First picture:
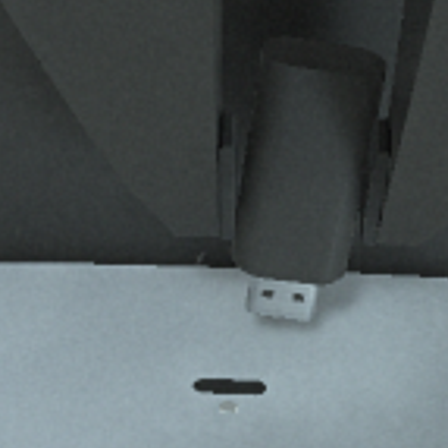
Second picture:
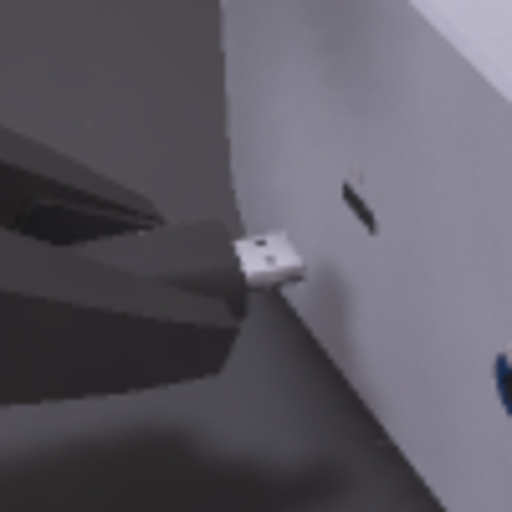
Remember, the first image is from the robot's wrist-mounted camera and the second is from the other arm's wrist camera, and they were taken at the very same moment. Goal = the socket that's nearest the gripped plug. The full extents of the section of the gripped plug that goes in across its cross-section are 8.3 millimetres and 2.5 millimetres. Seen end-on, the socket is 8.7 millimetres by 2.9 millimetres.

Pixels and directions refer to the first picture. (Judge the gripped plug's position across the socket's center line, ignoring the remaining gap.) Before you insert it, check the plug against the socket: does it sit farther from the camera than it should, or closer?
Farther

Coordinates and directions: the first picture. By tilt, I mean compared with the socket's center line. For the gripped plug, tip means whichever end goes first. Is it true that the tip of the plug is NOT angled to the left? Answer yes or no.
no

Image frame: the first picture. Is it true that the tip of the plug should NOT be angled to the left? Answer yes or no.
yes

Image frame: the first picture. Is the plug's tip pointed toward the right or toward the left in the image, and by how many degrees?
Toward the left, 6.7°

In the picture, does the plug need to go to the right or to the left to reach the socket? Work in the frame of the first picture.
It needs to go to the left.
